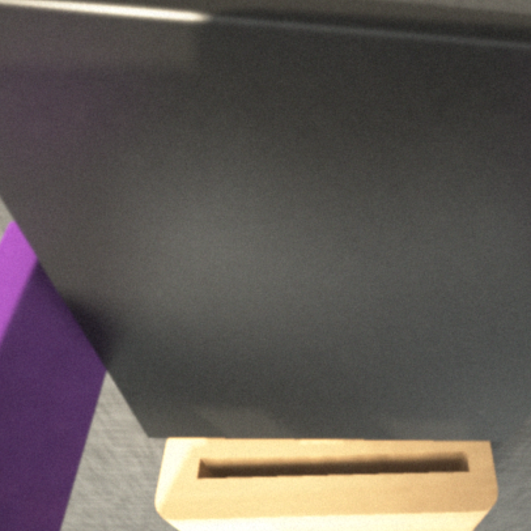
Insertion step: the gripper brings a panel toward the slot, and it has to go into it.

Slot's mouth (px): (333, 464)
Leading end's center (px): (333, 427)
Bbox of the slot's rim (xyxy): [196, 450, 469, 479]
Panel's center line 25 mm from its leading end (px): (345, 357)
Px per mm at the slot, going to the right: 4.6
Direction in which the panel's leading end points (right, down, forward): [-0.11, 0.61, 0.79]
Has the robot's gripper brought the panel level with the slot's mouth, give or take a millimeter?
No
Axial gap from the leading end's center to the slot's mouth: 31.6 mm
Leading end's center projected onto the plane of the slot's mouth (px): (338, 480)
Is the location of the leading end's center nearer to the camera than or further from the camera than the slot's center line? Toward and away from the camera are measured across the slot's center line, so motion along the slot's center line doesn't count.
Nearer
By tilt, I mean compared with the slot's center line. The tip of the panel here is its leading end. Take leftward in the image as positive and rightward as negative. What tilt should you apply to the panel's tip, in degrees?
-6°
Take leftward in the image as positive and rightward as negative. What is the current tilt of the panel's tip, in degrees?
6°
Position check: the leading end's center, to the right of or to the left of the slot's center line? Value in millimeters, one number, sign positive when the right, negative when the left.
0.7
